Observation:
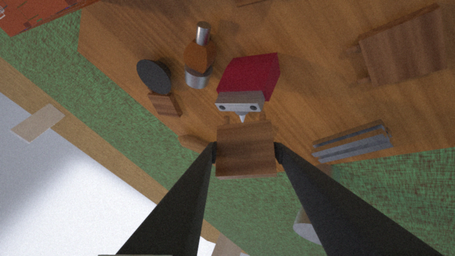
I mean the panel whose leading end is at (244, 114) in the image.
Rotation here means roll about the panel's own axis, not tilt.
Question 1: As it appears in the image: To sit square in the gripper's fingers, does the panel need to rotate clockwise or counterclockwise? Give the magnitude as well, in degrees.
15° clockwise
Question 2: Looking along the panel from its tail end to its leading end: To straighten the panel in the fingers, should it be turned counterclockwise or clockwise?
Clockwise
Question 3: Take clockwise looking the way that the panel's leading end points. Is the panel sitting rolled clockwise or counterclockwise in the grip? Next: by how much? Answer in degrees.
15° counterclockwise
